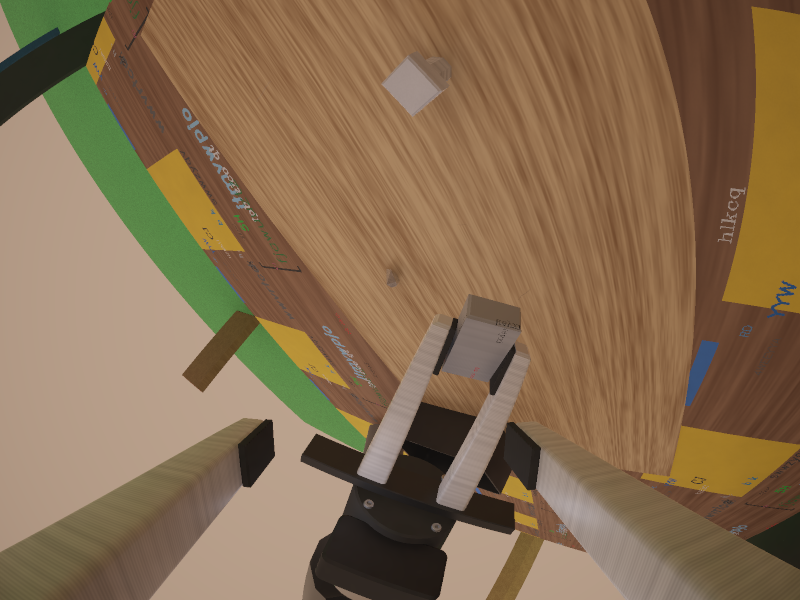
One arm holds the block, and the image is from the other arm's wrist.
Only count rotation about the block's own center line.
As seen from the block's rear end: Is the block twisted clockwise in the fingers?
Yes

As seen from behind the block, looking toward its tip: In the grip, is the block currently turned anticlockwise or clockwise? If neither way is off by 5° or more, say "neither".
Clockwise

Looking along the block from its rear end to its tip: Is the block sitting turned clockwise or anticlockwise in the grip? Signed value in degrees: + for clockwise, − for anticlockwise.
7

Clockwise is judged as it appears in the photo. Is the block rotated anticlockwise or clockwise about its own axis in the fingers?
Anticlockwise
